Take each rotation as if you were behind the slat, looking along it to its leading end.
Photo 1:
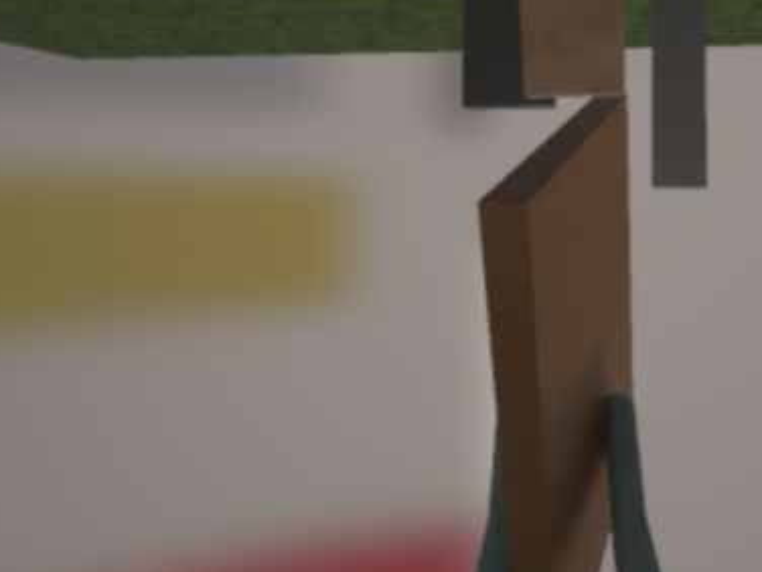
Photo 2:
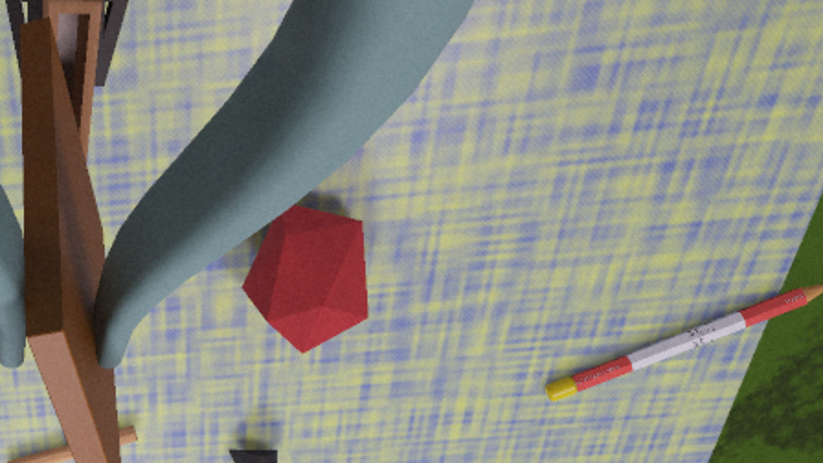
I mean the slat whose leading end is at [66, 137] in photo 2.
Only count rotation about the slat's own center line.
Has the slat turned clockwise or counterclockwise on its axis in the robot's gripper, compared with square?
counterclockwise
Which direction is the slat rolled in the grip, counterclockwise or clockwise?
counterclockwise
